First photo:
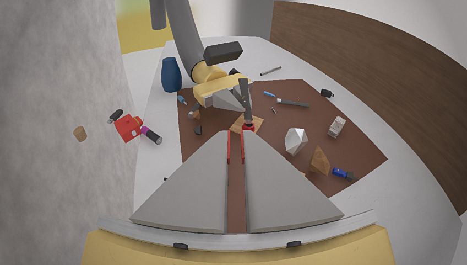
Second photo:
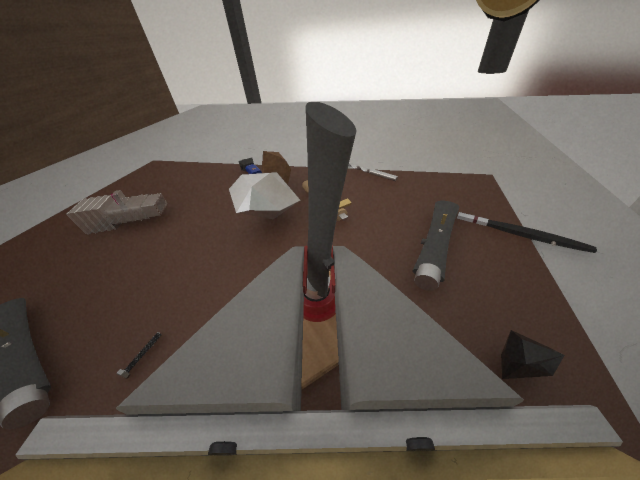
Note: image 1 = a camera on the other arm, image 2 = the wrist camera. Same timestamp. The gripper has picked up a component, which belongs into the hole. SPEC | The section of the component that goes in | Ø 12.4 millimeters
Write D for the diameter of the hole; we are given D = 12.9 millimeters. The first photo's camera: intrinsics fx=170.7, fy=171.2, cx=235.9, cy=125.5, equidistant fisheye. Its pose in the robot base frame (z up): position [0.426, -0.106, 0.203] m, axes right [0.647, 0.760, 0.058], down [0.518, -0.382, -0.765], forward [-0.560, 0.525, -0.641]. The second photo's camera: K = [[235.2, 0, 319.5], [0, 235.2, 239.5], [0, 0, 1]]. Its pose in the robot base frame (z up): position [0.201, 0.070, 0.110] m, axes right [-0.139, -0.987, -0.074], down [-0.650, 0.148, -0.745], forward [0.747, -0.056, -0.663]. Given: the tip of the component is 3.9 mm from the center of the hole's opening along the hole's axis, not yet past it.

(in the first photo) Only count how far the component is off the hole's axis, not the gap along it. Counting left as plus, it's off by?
1 mm
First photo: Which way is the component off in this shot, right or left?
It's off to the left.
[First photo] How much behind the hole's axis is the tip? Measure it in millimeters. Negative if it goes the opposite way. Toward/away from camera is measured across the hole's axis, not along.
1
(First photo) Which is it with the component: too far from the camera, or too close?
Too far from the camera, 1 mm.
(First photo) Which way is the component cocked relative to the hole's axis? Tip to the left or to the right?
right
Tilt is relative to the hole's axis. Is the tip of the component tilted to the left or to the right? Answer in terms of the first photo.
The tip is tilted to the right.
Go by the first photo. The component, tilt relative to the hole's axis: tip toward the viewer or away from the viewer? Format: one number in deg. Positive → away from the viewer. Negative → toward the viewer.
-4
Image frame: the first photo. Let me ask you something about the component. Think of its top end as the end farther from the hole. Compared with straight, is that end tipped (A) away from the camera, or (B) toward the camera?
A
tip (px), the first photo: (248, 122)
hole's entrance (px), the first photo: (249, 124)
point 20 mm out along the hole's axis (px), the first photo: (250, 115)
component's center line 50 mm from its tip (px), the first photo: (245, 96)
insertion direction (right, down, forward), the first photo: [-0.06, 0.77, 0.64]
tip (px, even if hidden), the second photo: (315, 287)
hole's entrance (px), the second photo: (316, 290)
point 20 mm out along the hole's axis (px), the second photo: (312, 262)
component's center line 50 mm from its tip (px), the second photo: (321, 215)
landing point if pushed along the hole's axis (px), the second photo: (316, 292)
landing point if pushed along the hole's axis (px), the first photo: (248, 124)
